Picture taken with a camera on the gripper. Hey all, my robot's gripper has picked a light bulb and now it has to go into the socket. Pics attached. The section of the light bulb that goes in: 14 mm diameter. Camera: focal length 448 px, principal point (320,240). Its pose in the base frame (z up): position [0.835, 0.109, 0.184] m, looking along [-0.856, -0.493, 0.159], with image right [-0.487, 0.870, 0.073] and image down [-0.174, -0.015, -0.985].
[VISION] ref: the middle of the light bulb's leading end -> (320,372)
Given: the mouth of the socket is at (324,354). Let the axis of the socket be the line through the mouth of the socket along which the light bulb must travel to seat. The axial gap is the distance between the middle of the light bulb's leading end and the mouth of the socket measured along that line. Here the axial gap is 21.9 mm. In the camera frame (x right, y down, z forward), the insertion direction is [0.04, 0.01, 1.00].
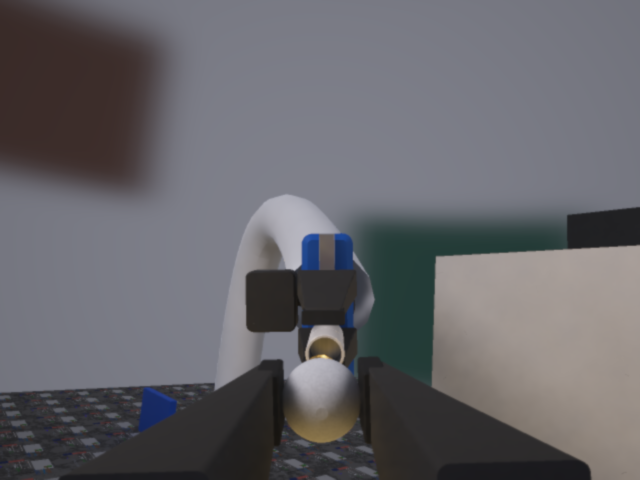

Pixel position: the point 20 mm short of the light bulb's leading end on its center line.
(321,389)
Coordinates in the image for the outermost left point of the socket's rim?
(308,353)
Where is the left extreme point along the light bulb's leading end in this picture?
(303,372)
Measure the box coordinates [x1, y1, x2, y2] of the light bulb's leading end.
[303, 354, 338, 389]
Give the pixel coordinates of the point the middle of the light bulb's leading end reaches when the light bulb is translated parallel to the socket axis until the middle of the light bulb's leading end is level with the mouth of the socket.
(322,357)
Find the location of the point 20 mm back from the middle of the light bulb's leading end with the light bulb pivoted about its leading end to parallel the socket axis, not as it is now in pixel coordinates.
(318,389)
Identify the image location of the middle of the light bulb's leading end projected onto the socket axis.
(323,368)
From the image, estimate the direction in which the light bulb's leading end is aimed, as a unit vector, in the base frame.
[-0.85, -0.50, 0.15]
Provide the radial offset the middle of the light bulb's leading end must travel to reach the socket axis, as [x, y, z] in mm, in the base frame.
[-0.2, 0.9, 1.6]
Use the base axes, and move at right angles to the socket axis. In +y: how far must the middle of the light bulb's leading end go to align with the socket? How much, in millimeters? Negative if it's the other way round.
+1
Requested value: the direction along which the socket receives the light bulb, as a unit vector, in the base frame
[-0.87, -0.46, 0.16]
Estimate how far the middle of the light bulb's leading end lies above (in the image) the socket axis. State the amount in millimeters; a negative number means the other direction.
-2
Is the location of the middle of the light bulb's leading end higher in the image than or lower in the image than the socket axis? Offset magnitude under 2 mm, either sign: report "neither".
neither
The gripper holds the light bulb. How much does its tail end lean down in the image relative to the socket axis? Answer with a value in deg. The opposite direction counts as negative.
0
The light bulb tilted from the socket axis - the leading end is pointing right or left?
left
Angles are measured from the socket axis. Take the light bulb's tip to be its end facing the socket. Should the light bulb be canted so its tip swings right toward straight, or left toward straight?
Right
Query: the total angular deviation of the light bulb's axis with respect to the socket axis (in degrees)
2
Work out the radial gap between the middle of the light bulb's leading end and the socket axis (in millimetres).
2
